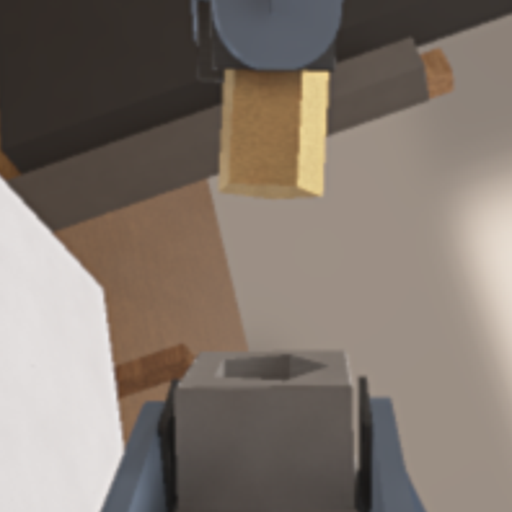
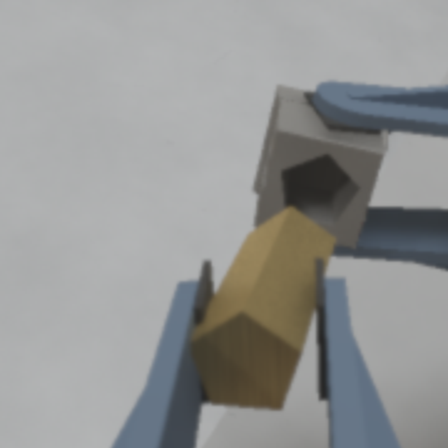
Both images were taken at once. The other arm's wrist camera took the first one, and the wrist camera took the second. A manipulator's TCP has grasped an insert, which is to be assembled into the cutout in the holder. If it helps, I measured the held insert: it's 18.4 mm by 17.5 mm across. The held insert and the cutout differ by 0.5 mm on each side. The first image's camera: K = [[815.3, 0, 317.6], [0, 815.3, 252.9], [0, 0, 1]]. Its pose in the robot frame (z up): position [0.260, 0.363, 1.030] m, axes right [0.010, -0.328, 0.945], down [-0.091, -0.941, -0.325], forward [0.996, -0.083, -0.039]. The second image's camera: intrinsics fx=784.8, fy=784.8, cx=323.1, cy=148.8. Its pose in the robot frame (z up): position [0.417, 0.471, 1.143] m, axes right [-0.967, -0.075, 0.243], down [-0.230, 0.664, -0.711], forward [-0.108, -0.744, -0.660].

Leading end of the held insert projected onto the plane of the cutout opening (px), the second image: [295, 185]
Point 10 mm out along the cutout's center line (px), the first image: [267, 308]
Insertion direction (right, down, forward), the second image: [0.00, -0.41, 0.91]
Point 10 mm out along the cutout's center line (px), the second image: [317, 210]
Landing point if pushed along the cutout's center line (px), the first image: [271, 359]
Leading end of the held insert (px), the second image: [291, 249]
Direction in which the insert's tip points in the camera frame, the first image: [-0.05, 1.00, -0.07]
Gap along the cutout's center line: 29.4 mm
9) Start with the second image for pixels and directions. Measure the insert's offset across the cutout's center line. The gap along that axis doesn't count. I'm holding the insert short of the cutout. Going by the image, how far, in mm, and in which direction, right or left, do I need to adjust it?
5.3 mm, right
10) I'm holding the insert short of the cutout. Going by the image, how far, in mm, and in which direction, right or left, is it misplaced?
5.3 mm, left
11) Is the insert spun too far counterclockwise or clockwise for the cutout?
Counterclockwise
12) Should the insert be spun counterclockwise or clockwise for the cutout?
Clockwise
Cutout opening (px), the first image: [268, 366]
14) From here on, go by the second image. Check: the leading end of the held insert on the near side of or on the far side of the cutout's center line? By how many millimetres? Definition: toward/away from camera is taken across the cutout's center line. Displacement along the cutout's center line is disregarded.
1.4 mm to the near side
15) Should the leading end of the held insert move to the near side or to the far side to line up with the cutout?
Far side
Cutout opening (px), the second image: [317, 191]
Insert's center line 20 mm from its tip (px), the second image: [272, 296]
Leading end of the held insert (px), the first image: [268, 192]
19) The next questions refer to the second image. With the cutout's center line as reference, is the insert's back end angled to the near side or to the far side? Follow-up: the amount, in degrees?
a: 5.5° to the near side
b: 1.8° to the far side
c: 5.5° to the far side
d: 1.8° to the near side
a
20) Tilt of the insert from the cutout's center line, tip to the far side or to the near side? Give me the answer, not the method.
Far side
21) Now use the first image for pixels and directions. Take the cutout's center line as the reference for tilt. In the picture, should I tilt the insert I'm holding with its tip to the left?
No
